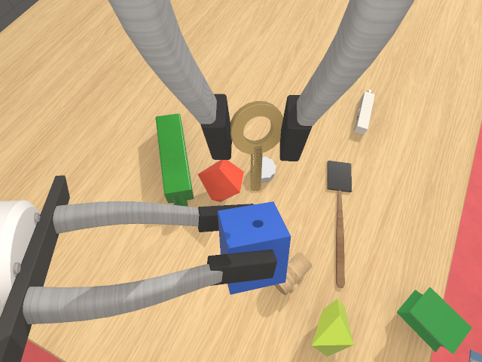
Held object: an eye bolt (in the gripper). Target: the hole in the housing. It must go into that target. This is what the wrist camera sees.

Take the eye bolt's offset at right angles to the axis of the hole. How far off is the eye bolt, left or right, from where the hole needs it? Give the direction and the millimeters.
2 mm left
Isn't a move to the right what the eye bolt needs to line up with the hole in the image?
Yes
